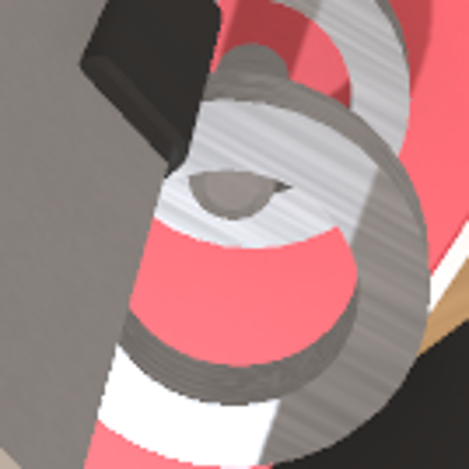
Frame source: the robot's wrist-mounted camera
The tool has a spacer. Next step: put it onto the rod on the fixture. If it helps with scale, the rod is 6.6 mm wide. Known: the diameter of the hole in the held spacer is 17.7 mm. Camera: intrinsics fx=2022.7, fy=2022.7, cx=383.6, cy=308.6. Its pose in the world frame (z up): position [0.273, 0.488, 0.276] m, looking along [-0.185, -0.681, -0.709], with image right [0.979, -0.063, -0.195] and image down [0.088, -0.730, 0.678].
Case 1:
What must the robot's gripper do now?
It's lined up and straight, so guide it straight on.

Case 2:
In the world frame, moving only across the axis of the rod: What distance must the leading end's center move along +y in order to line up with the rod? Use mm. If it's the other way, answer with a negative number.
1.4

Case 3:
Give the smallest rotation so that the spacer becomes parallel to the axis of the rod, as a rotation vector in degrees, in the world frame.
[0, 0, 0]

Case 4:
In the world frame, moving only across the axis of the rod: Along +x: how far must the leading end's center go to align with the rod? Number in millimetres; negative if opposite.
-1.0

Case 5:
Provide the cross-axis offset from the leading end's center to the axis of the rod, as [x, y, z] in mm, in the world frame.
[-1.0, 1.4, -0.3]

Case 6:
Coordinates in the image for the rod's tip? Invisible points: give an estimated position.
(231, 186)

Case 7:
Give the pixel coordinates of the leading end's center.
(236, 254)

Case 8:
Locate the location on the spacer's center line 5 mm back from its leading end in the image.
(231, 282)

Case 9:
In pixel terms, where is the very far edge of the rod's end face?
(226, 209)

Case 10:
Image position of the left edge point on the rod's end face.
(205, 181)

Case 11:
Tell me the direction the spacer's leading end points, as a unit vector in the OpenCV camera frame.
[0.00, -0.42, 0.91]

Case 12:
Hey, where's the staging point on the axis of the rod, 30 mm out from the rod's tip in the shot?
(196, 359)

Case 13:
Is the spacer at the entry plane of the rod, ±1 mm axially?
No

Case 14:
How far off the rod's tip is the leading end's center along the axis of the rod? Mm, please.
9.9 mm

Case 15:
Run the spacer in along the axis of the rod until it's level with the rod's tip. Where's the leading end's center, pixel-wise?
(245, 203)

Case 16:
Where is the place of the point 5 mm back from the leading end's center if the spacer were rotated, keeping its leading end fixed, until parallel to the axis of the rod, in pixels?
(231, 282)

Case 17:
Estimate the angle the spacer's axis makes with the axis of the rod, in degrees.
0
